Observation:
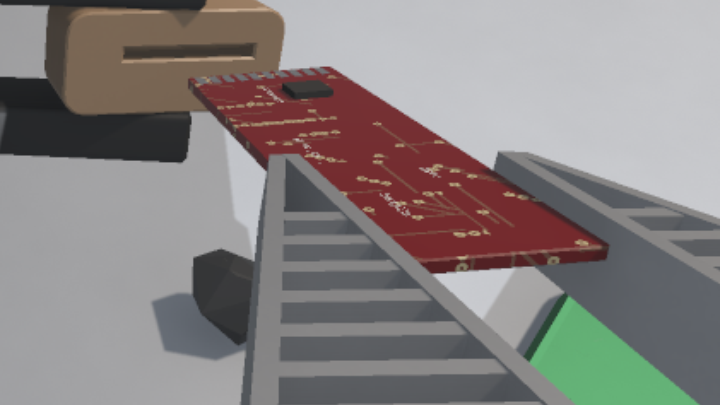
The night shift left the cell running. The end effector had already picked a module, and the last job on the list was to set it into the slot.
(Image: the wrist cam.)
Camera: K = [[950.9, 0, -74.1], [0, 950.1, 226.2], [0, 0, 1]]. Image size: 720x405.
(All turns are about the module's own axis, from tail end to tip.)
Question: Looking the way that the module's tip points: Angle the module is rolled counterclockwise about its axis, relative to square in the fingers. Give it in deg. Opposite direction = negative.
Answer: 5

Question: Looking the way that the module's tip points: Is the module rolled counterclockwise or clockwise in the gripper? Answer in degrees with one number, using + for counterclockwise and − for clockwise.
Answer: 5

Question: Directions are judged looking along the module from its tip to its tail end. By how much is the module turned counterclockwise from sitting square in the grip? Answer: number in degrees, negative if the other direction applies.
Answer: -5

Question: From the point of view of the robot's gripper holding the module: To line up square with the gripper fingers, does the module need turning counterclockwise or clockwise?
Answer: clockwise
